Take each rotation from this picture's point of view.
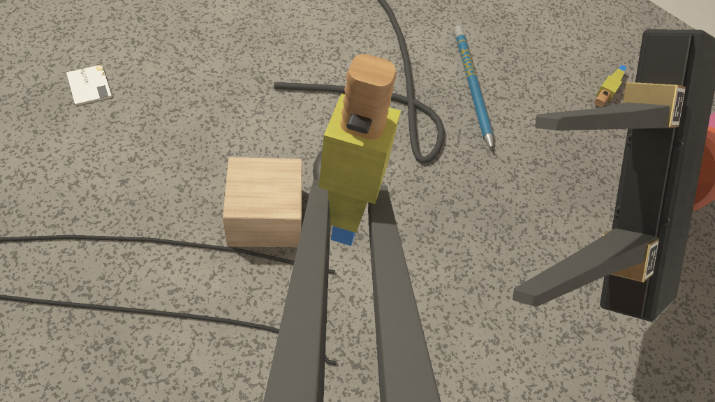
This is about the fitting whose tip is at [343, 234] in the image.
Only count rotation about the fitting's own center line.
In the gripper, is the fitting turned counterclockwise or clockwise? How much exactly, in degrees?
clockwise, 17°
